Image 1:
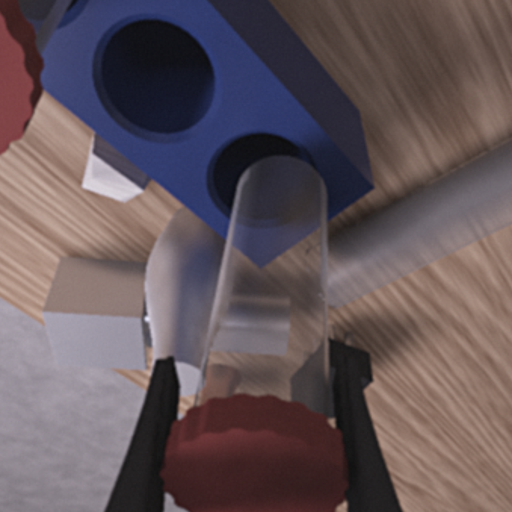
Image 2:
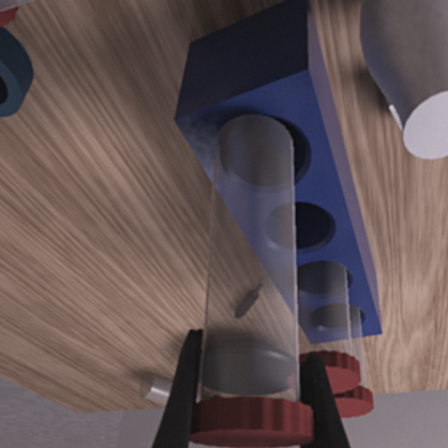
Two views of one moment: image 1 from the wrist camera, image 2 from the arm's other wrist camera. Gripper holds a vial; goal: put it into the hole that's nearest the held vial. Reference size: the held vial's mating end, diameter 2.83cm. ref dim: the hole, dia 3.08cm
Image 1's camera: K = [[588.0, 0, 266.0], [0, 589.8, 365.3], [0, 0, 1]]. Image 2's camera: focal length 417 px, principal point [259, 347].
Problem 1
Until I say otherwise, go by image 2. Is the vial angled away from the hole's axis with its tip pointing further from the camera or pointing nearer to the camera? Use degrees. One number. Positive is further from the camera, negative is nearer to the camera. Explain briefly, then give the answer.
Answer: If it were straight, the vial would be seen about 37° from end-on
It's seen about 43° from end-on
Its rear end leans 43 - 37 = 6° further from the camera, so its tip points nearer to the camera
Answer: -6
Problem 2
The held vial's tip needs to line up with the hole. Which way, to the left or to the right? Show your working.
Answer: Tip at [253, 146], hole at [265, 157]
Gap along the axis ≈ 1.6 mm
Pushed straight in, it lands at [254, 143]
Its miss has a component of 12.1 px to the left
Scale that way ≈ 2.68 px/mm
Offset = 12.1 / 2.68 = 4.5 mm
Answer: right
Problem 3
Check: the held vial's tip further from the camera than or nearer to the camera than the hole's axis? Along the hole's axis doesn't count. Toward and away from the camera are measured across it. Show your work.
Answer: Image 2: tip at [253, 146], hole at [265, 157]
Image 1: tip at [281, 197], hole at [262, 182]
Let g be the gap along the axis, d the offset away from image 2's camera, and s the offset to the right in image 2
s ≈ -4.5 mm
In image 2 it looks -3.7 mm out along the axis: 0.62 g + 0.78 d + 0.02 s = -3.7
In image 1 it looks 4.3 mm out along the axis: 0.55 g - 0.79 d + 0.27 s = 4.3
Solving: g = 1.6 mm, d = -5.9 mm
Answer: nearer
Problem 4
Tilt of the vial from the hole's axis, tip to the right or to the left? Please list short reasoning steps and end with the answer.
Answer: Tip at [253, 146]
50 mm back along its center line: [252, 264]
If it were straight, that would be at [246, 254]
The difference has a component of 6.0 px to the right
At about 3.16 px/mm, that's 6.0 / 3.16 = 1.9 mm
Its rear end leans asin(1.9 / 50) = 2° that way, so its tip points to the left
Answer: left
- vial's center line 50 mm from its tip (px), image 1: [271, 298]
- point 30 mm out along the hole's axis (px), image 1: [261, 245]
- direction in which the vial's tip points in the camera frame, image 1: [0.07, -0.71, 0.70]
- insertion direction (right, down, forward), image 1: [0.00, -0.77, 0.63]
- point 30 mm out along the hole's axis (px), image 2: [262, 217]
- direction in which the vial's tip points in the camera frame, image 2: [0.01, -0.93, 0.36]
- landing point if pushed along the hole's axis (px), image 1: [281, 194]
